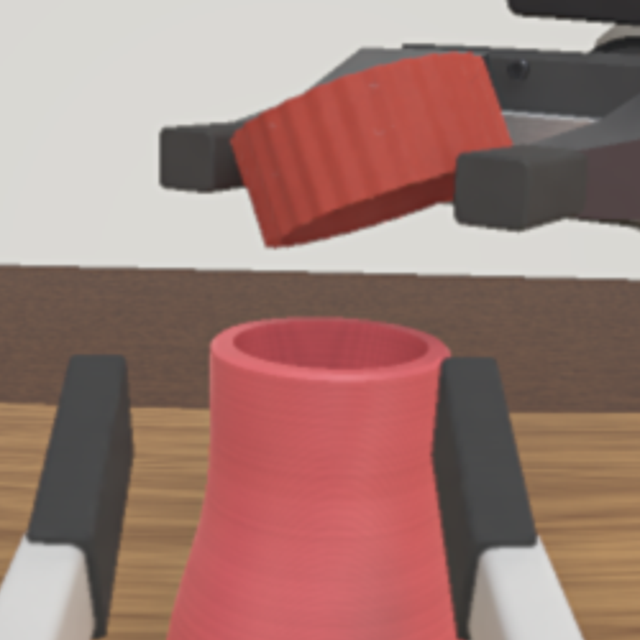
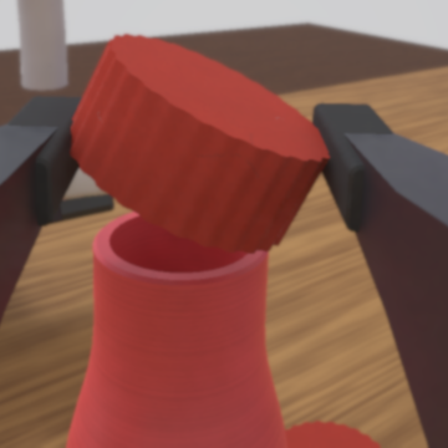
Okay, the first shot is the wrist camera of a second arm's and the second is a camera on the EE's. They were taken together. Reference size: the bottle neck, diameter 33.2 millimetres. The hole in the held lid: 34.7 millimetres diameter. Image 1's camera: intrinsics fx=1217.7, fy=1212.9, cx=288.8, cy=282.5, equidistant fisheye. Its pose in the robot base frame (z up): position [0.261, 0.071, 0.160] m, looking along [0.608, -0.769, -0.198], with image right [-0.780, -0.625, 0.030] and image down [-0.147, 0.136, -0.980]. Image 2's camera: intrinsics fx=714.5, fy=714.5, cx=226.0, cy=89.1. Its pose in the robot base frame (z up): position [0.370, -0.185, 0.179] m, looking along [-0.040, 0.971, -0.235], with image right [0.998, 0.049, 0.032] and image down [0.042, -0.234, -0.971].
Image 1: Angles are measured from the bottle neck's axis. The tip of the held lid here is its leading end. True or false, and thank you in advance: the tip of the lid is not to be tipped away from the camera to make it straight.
False
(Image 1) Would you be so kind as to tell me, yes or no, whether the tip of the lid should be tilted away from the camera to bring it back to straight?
Yes
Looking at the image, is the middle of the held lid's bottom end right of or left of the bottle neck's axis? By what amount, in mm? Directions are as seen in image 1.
right, 7.9 mm
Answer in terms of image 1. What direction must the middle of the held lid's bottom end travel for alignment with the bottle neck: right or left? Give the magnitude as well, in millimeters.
left, 7.9 mm
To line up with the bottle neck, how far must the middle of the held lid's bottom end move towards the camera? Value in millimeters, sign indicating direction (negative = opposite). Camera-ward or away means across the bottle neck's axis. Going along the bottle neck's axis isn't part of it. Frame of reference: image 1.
+12.7
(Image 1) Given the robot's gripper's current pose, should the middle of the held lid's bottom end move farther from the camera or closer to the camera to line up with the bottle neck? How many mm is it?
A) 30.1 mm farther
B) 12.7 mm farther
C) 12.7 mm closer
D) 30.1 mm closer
C
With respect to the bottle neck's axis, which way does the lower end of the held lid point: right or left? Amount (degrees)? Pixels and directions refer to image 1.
right, 20°
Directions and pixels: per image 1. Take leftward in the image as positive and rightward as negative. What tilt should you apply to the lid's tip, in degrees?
20°
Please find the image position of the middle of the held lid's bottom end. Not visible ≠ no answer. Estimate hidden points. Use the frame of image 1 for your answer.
(392, 206)
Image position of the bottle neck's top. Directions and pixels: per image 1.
(330, 343)
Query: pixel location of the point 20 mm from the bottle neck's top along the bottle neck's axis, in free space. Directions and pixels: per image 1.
(336, 200)
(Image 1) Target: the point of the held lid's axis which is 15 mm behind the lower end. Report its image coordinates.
(360, 111)
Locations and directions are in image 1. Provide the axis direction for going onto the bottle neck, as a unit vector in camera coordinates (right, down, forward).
[-0.03, 0.98, 0.20]
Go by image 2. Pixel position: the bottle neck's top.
(181, 238)
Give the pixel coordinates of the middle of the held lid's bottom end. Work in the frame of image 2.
(178, 178)
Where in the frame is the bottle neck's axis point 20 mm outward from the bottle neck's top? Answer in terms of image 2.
(183, 137)
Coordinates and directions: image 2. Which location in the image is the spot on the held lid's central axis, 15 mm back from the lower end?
(219, 99)
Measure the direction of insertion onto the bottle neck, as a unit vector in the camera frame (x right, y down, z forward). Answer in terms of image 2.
[-0.03, 0.97, 0.24]
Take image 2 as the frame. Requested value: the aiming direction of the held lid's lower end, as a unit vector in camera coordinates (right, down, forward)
[-0.45, 0.86, 0.23]
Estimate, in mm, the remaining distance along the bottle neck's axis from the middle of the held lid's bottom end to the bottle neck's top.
17.7 mm
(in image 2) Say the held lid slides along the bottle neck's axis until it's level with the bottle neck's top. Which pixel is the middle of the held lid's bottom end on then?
(176, 277)
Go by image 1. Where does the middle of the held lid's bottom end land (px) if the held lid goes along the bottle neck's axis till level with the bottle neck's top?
(386, 324)
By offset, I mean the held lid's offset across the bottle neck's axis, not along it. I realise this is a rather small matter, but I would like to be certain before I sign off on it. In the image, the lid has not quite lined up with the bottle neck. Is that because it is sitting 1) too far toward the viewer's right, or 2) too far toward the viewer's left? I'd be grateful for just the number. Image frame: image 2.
2
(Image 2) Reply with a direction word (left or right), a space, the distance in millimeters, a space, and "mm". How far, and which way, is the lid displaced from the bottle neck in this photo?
left 0.8 mm
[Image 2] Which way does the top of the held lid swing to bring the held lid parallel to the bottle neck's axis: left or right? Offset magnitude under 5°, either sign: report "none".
left
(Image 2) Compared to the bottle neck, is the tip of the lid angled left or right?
Left.
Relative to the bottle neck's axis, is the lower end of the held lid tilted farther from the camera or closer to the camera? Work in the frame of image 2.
farther
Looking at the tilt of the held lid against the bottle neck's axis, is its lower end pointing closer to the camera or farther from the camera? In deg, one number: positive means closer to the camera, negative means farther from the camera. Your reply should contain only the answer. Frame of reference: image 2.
-3
